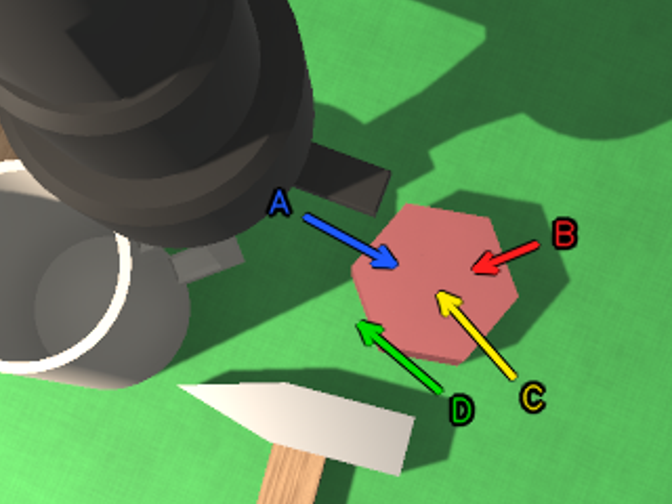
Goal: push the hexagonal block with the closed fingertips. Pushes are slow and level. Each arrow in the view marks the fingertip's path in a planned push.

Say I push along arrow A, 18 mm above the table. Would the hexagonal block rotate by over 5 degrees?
No.
